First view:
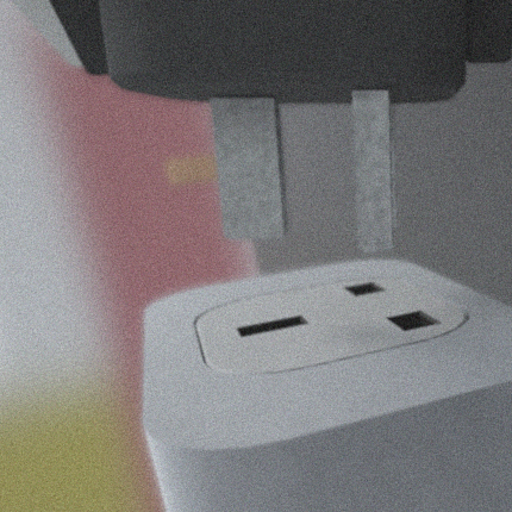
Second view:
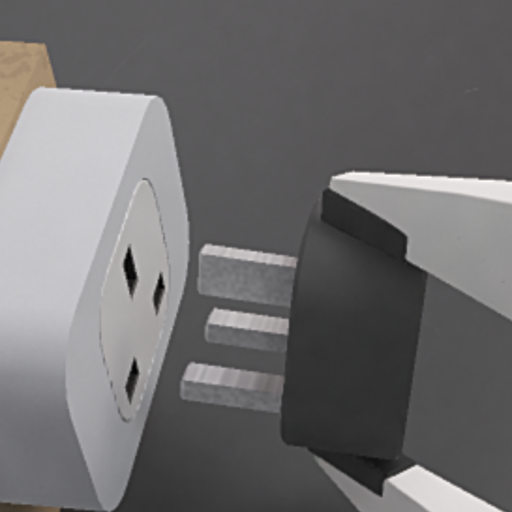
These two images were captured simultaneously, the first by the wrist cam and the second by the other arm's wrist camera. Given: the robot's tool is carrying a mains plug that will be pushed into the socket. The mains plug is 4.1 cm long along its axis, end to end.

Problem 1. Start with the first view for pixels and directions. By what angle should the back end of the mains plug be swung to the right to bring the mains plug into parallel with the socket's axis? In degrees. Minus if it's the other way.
-5
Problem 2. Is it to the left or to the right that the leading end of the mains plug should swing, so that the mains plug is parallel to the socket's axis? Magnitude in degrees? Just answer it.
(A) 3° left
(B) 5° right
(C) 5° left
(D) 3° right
B
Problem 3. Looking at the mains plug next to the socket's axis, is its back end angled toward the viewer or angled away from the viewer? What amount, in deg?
away, 1°
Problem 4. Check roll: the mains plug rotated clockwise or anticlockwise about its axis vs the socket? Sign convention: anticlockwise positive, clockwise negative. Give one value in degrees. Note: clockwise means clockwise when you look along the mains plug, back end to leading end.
-21
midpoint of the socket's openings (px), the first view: [324, 315]
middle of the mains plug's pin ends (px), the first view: [312, 237]
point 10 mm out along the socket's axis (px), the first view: [313, 247]
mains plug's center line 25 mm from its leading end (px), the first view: [300, 40]
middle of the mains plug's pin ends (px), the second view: [198, 306]
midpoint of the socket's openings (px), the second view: [137, 301]
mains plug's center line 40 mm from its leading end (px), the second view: [415, 337]
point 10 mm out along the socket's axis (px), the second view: [191, 305]
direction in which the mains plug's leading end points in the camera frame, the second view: [-0.99, -0.14, -0.03]
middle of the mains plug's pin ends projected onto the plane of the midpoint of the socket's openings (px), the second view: [137, 301]
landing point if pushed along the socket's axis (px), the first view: [324, 315]
